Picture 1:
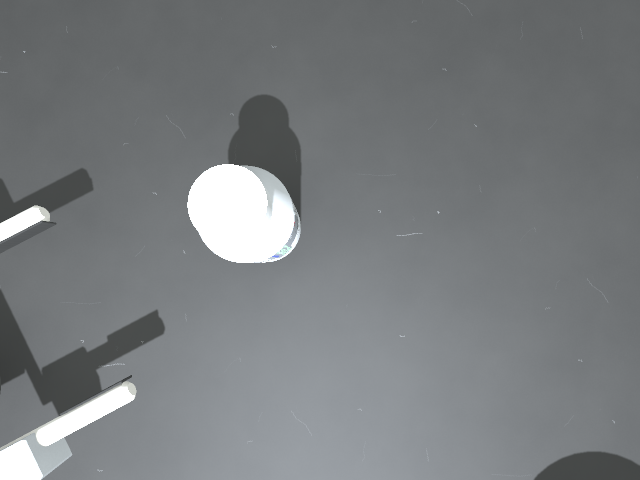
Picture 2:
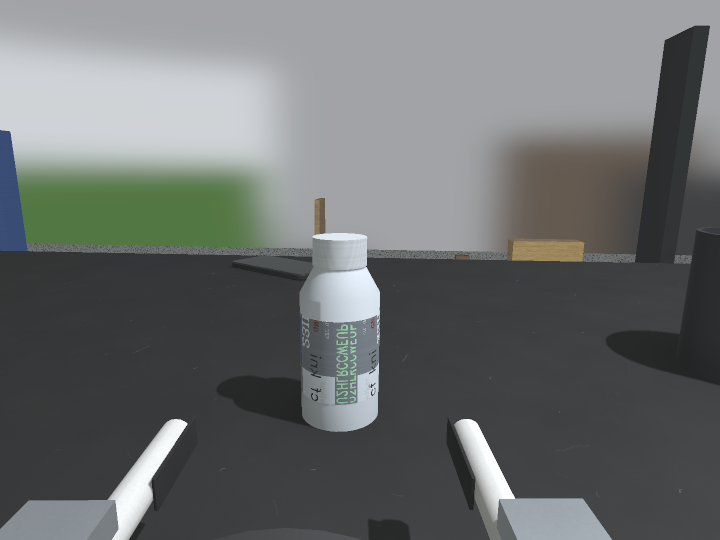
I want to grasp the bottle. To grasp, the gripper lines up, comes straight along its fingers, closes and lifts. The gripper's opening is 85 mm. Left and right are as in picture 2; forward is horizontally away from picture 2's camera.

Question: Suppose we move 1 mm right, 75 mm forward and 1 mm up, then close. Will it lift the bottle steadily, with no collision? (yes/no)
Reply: no

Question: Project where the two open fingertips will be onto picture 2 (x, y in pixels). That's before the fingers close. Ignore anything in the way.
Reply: (251, 346) and (421, 347)

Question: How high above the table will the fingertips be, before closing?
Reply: 43 mm
